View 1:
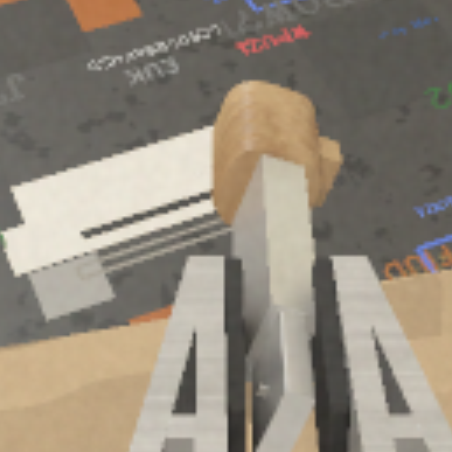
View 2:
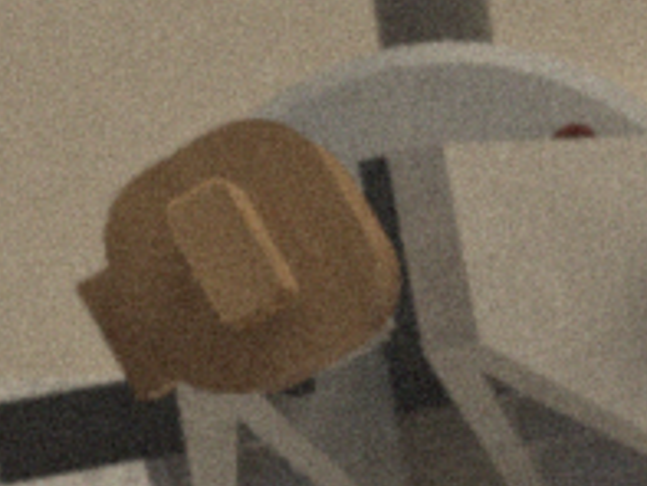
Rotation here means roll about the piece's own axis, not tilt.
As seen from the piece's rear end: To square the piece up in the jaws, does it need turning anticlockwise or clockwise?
Anticlockwise
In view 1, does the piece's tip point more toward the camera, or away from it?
Away
